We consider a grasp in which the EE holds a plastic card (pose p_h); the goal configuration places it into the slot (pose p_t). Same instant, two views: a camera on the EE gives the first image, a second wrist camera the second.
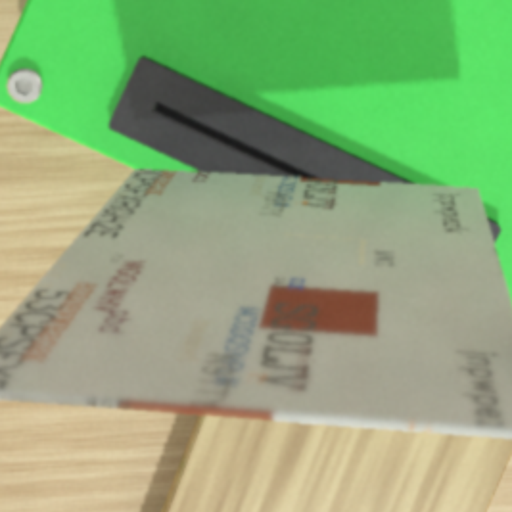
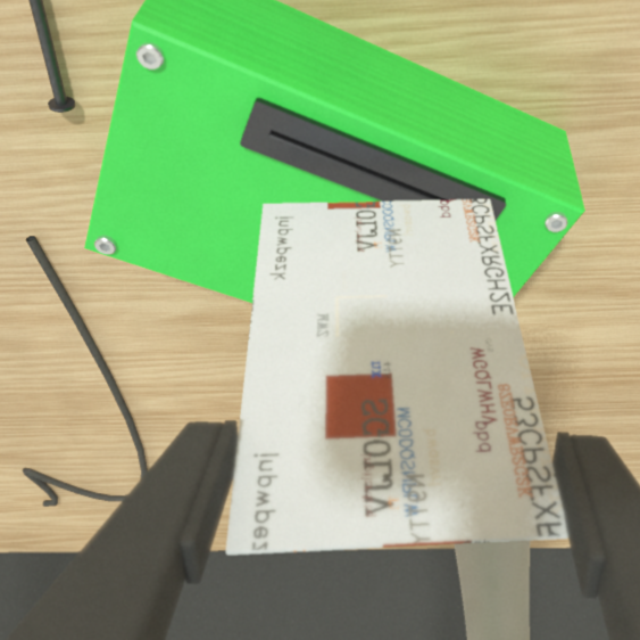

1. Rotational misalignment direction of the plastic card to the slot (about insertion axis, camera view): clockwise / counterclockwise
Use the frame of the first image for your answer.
counterclockwise
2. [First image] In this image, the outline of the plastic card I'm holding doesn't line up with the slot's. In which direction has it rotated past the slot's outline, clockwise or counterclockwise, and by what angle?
Counterclockwise, 24°.
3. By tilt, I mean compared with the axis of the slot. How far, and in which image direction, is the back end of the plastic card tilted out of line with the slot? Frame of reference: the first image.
5° to the left
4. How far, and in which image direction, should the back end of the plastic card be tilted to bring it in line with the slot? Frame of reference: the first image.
5° to the right
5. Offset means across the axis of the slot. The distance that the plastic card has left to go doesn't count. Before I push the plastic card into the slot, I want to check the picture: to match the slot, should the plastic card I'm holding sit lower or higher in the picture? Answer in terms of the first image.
lower
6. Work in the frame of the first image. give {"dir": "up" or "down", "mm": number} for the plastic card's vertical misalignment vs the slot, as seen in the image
{"dir": "up", "mm": 1.8}
